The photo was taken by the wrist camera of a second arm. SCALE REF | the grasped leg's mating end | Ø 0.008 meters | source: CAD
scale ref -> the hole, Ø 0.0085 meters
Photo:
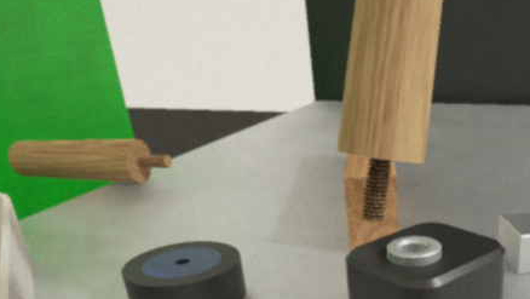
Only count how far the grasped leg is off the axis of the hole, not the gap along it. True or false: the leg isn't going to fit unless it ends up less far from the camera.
True

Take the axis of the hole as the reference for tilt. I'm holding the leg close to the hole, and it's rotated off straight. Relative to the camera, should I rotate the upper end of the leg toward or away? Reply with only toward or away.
toward

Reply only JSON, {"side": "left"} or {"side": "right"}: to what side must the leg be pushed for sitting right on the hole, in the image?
{"side": "right"}

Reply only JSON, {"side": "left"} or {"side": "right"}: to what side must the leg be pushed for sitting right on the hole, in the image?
{"side": "right"}

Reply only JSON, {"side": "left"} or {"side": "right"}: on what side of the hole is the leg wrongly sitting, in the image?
{"side": "left"}

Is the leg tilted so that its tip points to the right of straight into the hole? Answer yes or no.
no

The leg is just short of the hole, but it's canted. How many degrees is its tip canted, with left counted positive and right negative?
+10°

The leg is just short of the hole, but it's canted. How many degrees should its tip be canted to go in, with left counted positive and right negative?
-10°
